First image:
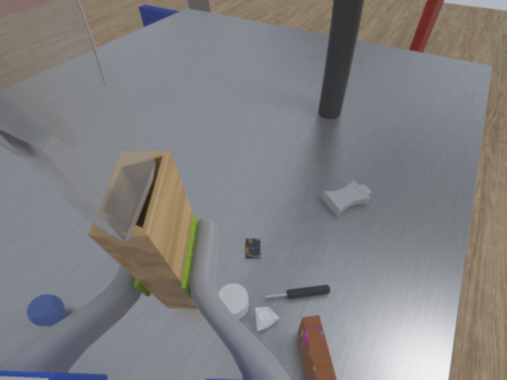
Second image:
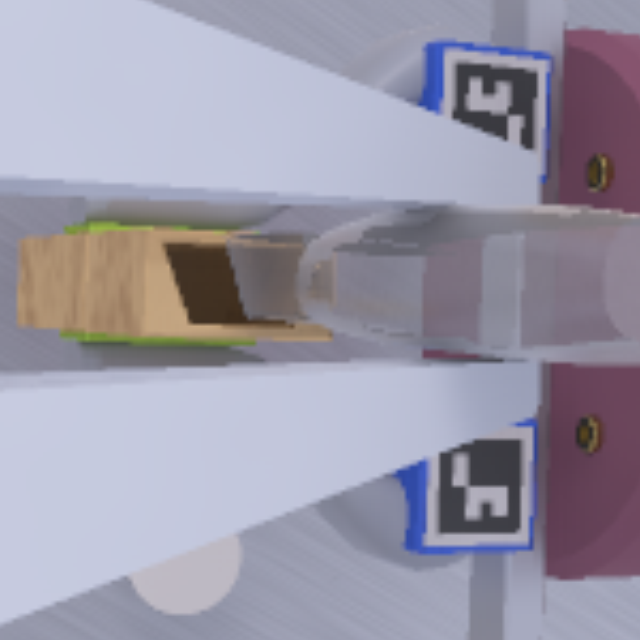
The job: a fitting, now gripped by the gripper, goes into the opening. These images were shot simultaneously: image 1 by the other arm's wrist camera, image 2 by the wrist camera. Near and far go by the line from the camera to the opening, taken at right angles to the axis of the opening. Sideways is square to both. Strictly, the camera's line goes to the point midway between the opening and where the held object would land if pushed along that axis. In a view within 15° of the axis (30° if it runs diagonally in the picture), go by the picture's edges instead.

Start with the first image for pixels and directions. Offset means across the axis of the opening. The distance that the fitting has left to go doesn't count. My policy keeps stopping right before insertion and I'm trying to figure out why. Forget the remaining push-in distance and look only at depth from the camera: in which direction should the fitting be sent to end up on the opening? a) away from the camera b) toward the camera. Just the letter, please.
a
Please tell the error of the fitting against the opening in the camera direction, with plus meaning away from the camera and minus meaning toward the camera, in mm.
-3.9 mm
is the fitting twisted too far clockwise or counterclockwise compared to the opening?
clockwise
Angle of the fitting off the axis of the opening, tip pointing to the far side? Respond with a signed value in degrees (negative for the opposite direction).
0
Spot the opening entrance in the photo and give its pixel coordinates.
(132, 188)
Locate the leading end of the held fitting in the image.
(127, 206)
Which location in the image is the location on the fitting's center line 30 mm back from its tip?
(25, 63)
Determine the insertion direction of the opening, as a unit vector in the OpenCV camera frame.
[0.02, 0.58, 0.82]
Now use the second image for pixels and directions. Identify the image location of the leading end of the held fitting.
(287, 284)
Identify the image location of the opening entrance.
(243, 286)
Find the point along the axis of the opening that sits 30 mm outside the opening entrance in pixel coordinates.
(350, 287)
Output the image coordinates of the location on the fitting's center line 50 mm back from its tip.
(493, 285)
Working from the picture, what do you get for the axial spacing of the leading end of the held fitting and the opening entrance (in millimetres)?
0.5 mm
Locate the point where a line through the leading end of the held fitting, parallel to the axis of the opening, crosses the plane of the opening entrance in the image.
(285, 284)
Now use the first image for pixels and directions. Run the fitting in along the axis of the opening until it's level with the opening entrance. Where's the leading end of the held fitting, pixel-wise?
(128, 207)
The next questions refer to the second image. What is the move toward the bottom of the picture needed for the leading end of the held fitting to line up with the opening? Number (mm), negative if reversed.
0.3
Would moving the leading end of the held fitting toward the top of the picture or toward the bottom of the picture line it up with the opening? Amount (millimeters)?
Down, 0.3 mm
